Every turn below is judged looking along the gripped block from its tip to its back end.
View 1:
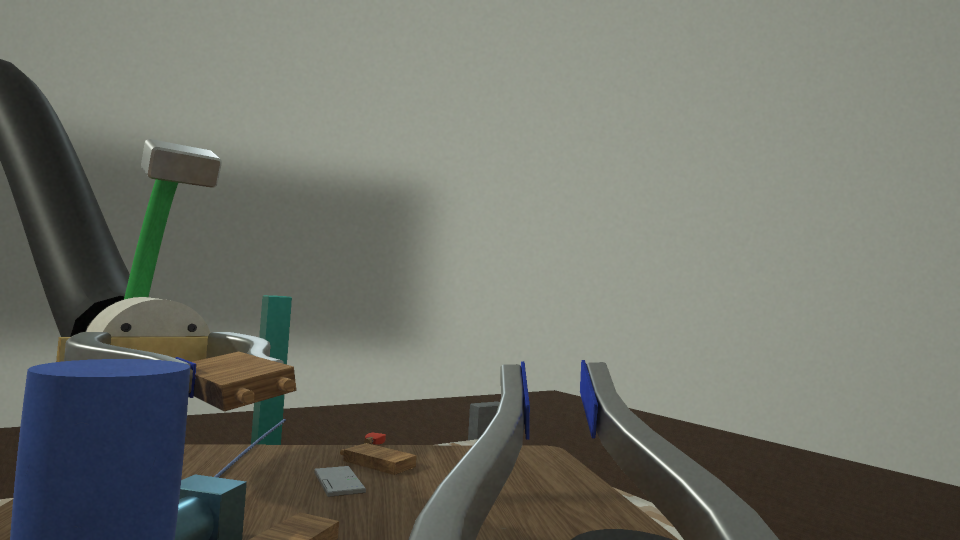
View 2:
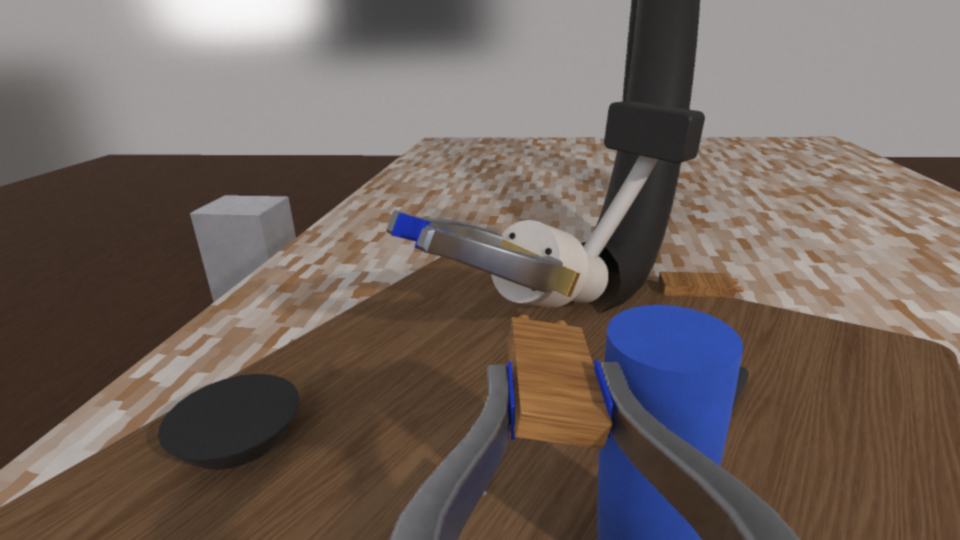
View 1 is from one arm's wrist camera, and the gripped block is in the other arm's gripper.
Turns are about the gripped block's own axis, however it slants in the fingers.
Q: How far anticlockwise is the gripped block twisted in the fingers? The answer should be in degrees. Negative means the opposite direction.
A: 11.4
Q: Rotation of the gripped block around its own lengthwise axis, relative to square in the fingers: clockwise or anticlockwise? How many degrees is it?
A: 11.4° anticlockwise
